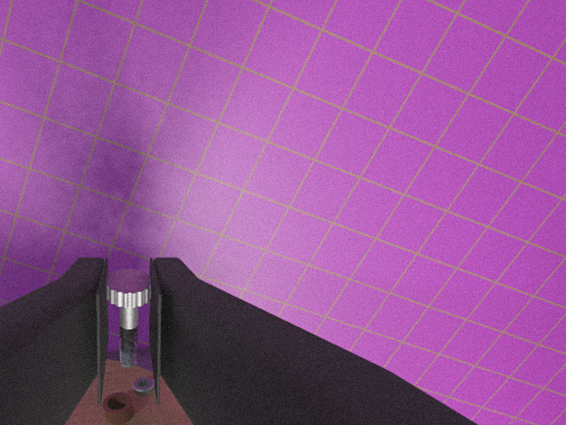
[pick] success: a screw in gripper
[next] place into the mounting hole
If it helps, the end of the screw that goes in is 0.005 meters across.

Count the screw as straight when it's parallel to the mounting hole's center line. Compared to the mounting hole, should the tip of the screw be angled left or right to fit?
Right.

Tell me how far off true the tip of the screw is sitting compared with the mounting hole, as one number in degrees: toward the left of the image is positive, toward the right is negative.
7°

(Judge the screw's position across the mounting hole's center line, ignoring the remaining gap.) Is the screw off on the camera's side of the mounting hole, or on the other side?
the other side

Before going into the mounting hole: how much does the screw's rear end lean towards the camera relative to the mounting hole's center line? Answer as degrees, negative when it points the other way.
5

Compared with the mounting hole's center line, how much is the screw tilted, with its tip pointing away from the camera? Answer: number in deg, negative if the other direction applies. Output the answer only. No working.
5
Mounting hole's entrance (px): (117, 402)
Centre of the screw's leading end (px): (128, 362)
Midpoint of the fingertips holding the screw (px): (128, 299)
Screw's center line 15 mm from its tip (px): (128, 319)
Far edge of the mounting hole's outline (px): (116, 395)
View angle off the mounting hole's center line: 49°
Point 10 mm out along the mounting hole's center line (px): (112, 373)

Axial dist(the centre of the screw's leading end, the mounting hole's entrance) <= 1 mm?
No
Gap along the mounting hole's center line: 6.9 mm
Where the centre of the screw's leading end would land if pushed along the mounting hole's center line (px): (131, 381)
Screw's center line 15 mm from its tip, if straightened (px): (121, 317)
